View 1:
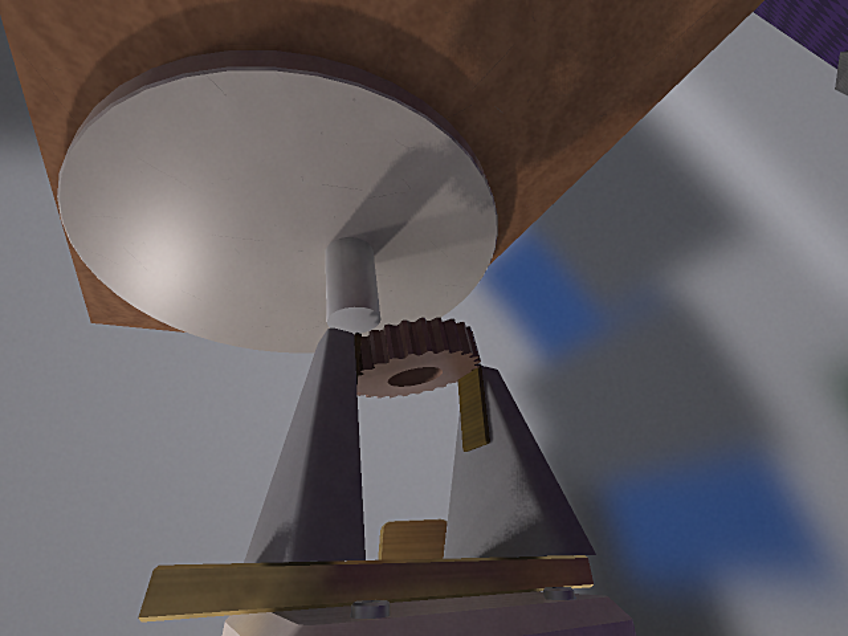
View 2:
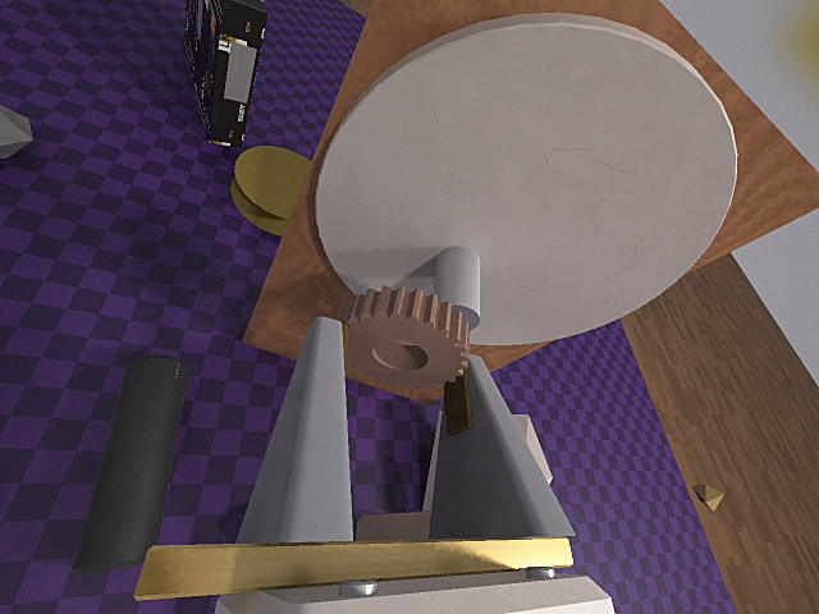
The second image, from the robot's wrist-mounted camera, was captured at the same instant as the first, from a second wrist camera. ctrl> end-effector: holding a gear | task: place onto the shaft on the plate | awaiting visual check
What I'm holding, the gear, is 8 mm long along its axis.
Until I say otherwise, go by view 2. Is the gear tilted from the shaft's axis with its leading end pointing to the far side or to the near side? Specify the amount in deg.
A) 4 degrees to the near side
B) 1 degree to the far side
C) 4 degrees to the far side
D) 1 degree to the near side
C

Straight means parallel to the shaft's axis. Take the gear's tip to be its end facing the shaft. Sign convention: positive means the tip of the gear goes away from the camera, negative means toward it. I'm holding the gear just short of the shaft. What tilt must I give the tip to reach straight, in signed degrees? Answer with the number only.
-4

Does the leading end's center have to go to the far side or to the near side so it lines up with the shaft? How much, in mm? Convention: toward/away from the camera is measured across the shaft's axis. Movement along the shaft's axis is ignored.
far side, 4 mm

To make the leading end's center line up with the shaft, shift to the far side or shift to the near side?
far side

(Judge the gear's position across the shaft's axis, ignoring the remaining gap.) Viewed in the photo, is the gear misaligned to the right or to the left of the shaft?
Left

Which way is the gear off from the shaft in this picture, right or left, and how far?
Left, 13 mm

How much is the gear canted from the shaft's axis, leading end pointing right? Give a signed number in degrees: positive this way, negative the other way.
+3

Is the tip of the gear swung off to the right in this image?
Yes.
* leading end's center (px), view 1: (409,347)
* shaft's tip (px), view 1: (354,321)
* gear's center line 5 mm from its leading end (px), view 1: (413,365)
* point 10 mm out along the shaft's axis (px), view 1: (356,355)
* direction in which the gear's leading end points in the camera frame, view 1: [-0.19, -0.88, 0.43]
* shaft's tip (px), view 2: (455,319)
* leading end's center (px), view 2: (405,330)
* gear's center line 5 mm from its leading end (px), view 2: (402,345)
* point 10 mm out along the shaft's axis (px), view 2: (454,350)
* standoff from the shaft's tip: 8 mm
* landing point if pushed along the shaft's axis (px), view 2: (408,306)
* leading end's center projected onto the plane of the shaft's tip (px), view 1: (405,322)
